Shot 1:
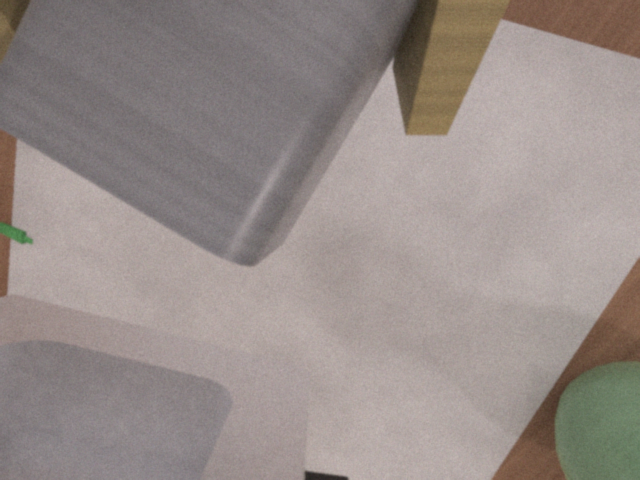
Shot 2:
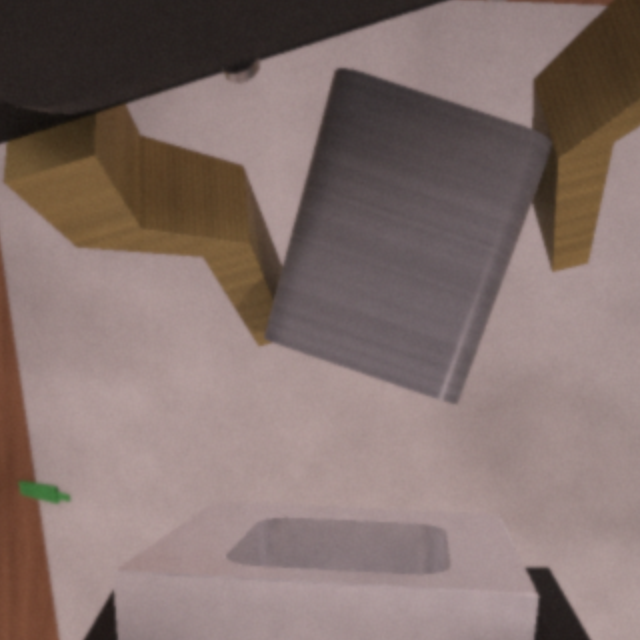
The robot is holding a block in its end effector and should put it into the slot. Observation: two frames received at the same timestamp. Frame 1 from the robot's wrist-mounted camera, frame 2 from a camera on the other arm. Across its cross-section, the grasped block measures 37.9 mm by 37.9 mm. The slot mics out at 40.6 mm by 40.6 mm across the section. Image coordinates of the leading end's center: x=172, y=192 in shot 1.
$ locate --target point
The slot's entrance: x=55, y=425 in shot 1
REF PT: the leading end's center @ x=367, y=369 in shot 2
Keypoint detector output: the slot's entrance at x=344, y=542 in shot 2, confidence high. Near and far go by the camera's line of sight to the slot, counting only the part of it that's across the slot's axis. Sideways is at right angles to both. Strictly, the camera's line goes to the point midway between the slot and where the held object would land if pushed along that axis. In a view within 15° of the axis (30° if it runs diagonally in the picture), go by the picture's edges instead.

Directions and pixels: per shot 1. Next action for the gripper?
Tilt the block's back end 14 degrees left and 8 degrees to the far side, pivoting on its leading end. Shift the block 9 mm left and 12 mm to the near side. Then push it straight in.

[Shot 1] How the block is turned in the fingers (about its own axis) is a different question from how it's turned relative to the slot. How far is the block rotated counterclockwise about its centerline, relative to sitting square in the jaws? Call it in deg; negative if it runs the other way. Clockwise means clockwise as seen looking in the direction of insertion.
-2

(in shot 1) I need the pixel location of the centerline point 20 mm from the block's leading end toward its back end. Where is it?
x=232, y=83

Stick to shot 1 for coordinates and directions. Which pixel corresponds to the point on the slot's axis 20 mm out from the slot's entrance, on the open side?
x=85, y=279

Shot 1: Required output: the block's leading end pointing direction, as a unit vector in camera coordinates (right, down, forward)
[-0.51, 0.85, 0.10]

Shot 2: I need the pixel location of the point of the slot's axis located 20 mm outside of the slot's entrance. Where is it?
x=347, y=438

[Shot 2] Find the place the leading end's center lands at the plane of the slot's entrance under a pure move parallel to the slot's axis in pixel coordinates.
x=362, y=526

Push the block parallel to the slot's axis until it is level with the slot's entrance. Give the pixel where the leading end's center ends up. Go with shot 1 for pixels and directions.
x=132, y=376

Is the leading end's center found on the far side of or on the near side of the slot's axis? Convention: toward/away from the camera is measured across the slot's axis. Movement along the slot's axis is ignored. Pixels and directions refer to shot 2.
far side

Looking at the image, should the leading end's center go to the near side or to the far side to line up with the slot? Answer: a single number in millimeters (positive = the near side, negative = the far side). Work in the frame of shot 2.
15

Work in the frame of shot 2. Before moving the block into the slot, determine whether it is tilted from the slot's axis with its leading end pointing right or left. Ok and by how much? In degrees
left, 16 degrees

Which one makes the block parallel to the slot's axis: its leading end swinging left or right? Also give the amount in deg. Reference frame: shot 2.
right, 16 degrees
